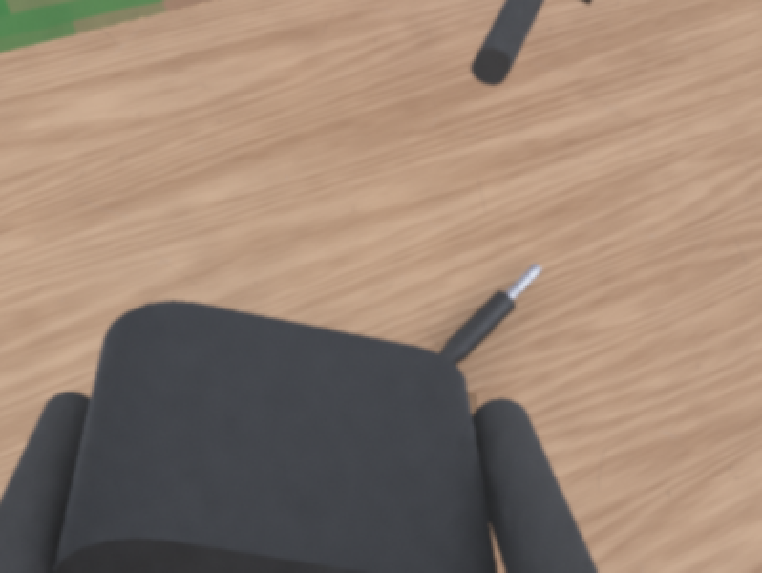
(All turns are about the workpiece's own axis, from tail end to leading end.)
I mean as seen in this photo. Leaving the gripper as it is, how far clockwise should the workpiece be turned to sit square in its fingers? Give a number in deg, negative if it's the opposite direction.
-15
